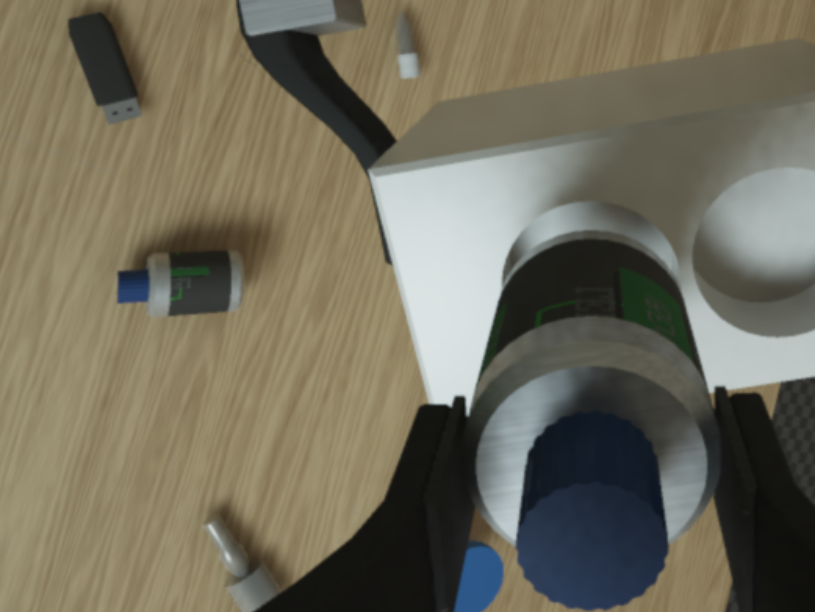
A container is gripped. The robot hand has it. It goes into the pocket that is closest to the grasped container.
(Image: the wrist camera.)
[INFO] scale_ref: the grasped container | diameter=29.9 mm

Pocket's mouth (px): (591, 286)
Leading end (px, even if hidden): (591, 313)
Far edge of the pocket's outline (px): (591, 367)
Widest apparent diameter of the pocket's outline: 180 px
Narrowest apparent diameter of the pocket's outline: 165 px
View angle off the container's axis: 26 degrees
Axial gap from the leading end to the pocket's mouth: 11 mm
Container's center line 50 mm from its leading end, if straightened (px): (591, 537)
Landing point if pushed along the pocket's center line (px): (591, 285)

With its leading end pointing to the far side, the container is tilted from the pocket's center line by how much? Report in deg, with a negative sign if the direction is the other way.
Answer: 0
